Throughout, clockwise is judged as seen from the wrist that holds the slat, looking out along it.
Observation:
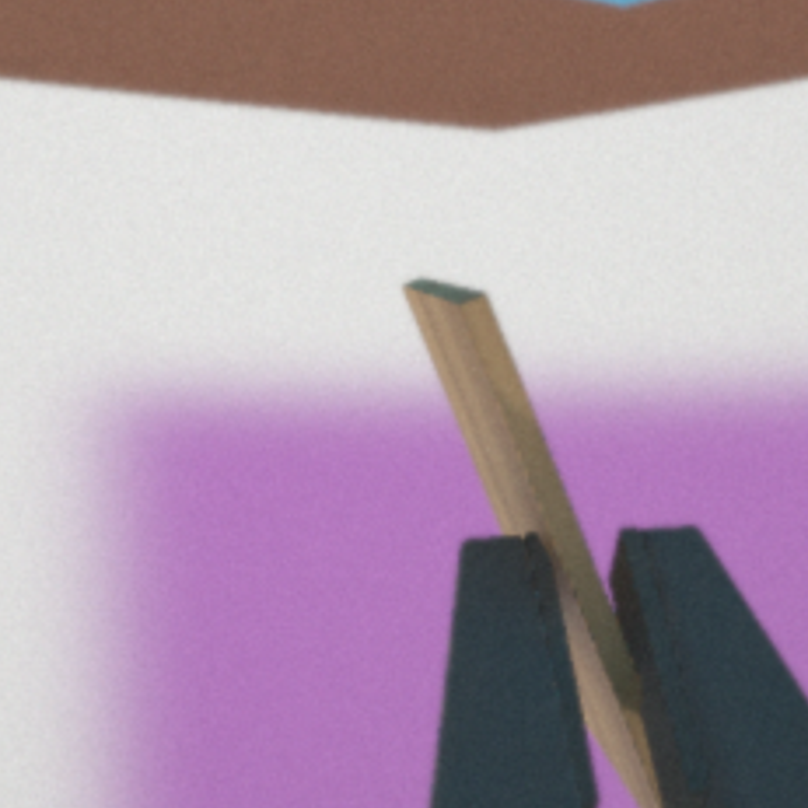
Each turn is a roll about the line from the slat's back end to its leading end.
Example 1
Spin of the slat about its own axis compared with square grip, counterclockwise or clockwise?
Counterclockwise
